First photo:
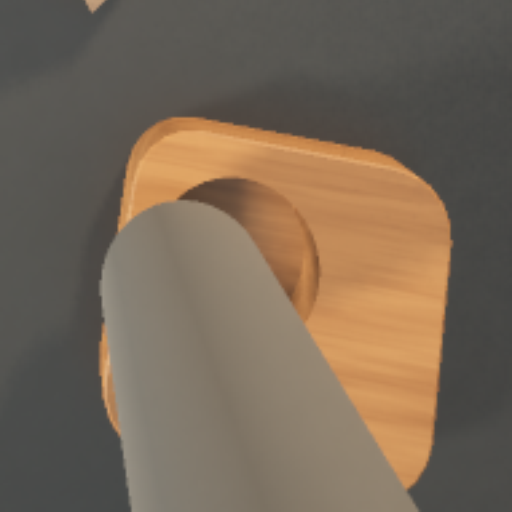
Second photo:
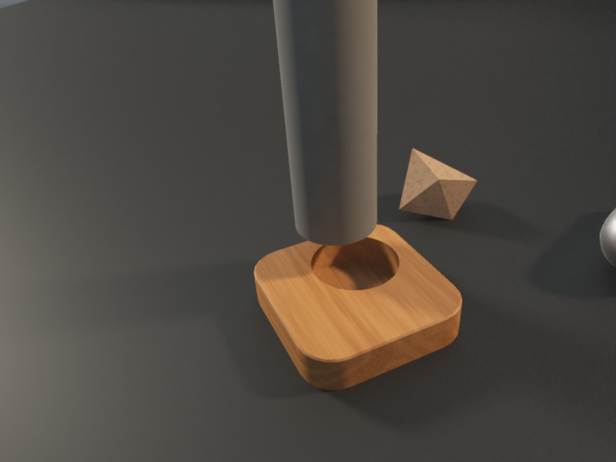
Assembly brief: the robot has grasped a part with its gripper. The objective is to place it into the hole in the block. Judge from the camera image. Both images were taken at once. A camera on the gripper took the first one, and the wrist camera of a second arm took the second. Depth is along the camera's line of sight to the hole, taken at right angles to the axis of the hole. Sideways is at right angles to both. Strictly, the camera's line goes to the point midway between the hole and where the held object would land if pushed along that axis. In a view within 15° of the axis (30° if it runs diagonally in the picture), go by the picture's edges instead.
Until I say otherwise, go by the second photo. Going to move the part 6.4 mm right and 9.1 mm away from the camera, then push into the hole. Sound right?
No. That move goes the wrong way. Shift the part 6.4 mm right and 9.1 mm toward the camera. Then guide it straight in.
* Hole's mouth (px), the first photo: (234, 267)
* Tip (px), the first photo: (184, 289)
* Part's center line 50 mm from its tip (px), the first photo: (237, 437)
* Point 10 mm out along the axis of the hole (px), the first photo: (244, 287)
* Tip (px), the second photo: (335, 221)
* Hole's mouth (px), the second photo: (354, 261)
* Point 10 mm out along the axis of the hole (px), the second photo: (354, 239)
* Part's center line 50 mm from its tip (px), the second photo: (329, 90)
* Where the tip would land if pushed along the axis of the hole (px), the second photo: (337, 247)
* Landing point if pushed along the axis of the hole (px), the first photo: (176, 265)
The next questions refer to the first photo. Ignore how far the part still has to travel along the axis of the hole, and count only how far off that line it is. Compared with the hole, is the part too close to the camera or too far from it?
Too close
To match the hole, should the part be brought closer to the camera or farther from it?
Farther
